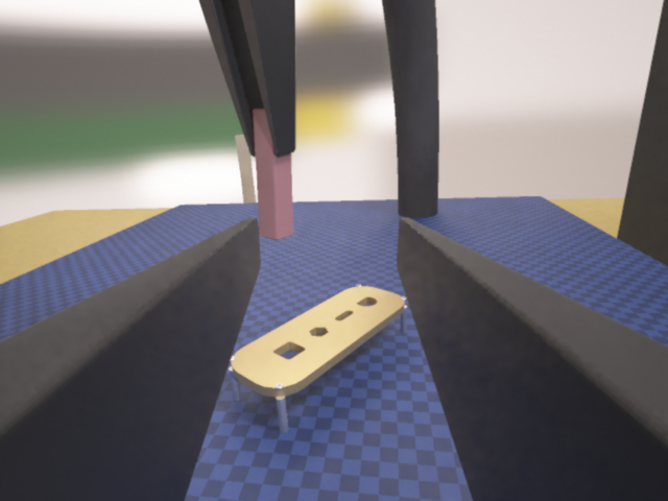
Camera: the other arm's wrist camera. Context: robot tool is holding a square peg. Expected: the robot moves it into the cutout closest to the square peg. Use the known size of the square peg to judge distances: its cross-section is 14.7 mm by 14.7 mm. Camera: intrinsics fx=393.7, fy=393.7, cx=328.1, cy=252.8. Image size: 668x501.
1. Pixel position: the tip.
(276, 235)
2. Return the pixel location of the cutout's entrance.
(289, 350)
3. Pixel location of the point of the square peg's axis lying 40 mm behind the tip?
(273, 164)
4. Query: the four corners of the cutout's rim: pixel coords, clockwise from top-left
(271, 351), (289, 340), (307, 348), (288, 360)
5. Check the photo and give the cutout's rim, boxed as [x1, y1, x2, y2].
[271, 340, 307, 360]
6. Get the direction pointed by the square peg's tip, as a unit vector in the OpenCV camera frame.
[-0.01, 0.95, 0.32]
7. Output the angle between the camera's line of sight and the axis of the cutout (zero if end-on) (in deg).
57°
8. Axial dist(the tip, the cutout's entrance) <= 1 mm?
no
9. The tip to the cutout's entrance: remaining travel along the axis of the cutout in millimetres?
77.2 mm
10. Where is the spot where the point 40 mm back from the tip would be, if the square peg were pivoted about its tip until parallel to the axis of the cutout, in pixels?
(269, 164)
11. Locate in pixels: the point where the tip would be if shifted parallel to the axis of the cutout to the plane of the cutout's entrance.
(288, 351)
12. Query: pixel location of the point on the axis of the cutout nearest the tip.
(277, 235)
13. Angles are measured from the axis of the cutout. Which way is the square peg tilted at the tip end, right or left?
Left
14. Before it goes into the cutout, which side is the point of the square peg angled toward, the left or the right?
It's angled toward the left.
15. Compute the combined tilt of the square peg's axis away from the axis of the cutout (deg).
3°
